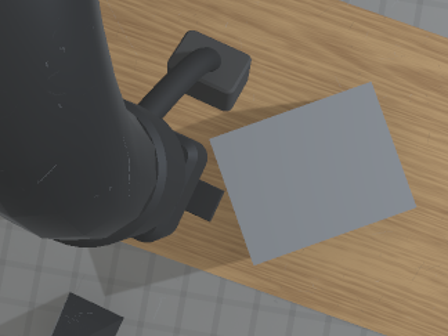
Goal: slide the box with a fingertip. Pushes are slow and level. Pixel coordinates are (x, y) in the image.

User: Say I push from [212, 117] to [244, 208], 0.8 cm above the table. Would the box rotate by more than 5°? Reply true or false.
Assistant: true
